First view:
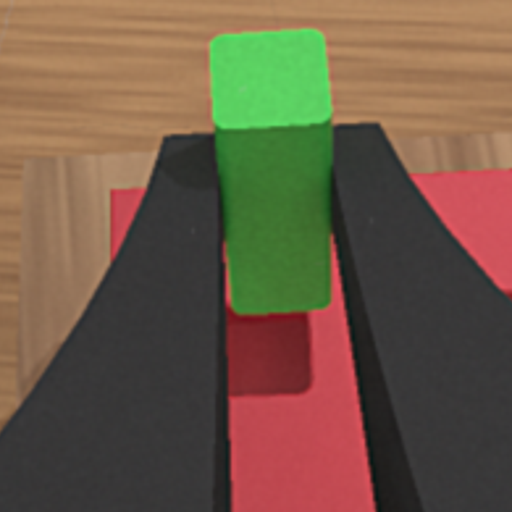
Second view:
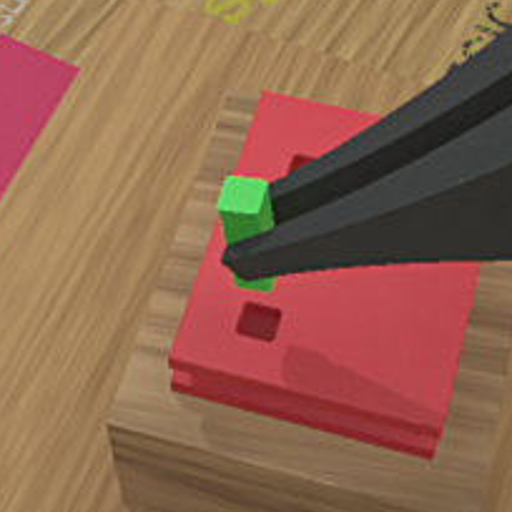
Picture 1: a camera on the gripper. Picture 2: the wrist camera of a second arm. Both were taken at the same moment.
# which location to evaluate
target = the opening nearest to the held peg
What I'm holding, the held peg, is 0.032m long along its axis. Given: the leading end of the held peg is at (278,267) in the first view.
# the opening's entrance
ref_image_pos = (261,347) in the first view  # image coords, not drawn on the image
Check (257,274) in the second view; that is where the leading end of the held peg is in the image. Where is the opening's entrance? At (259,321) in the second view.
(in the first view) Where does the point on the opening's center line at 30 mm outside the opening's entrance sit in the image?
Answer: (243,240)

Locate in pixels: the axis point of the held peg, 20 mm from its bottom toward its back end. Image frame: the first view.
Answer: (273,156)

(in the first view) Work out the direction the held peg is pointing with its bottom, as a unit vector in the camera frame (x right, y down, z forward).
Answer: [0.09, 0.61, 0.79]

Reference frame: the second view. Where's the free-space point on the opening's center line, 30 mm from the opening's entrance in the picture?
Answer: (261,261)

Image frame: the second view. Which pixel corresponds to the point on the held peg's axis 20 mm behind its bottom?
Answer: (248,226)

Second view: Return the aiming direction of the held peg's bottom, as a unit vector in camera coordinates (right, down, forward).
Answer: [0.16, 0.55, 0.82]

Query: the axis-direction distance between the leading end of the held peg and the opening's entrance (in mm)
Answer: 18.8

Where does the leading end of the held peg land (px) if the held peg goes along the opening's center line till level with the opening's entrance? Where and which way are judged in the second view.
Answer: (256,310)

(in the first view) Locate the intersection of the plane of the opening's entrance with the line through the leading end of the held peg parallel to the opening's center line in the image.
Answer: (287,332)

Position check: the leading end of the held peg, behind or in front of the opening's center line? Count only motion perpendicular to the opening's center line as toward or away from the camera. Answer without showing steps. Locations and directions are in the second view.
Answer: behind

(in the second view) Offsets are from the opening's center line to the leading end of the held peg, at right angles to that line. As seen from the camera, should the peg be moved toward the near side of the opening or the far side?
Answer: near

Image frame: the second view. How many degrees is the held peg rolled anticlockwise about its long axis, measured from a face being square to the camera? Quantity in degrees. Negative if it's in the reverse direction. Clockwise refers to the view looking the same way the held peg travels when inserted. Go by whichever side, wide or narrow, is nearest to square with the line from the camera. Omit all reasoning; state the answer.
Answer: -23.2

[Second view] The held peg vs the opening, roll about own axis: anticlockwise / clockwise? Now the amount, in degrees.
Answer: 1.6 degrees anticlockwise

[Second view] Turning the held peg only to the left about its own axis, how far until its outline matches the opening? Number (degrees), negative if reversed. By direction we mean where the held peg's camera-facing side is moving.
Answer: 1.6

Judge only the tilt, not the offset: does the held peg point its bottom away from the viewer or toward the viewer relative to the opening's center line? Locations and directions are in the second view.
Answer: toward

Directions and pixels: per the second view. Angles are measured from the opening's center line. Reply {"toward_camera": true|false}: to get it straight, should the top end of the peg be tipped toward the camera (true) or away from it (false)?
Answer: {"toward_camera": true}

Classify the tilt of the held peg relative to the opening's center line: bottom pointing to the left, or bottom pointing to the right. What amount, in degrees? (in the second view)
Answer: 7.3 degrees right

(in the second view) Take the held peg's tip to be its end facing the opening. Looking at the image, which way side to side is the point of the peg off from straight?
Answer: Right
